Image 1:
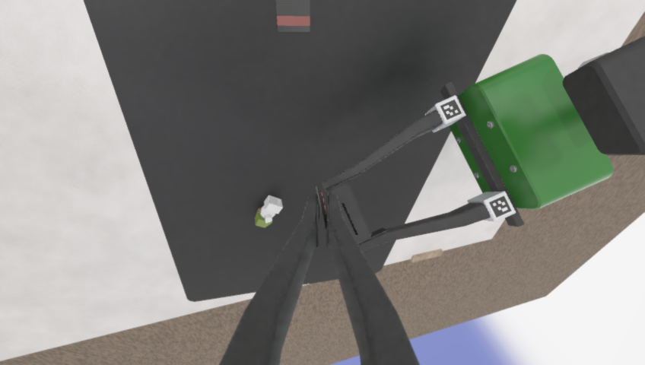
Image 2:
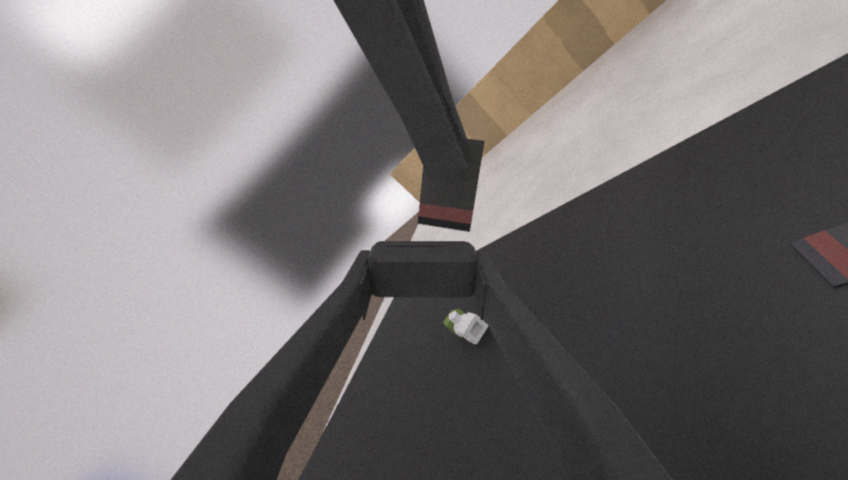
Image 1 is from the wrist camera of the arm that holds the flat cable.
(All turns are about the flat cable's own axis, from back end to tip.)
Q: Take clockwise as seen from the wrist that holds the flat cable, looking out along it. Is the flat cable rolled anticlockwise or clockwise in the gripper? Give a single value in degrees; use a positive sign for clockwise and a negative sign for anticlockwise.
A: -14
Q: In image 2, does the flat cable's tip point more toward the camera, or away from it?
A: away
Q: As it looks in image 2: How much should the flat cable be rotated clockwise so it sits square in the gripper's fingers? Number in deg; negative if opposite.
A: 14
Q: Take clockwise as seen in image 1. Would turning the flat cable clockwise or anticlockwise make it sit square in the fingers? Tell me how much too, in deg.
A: clockwise, 14°
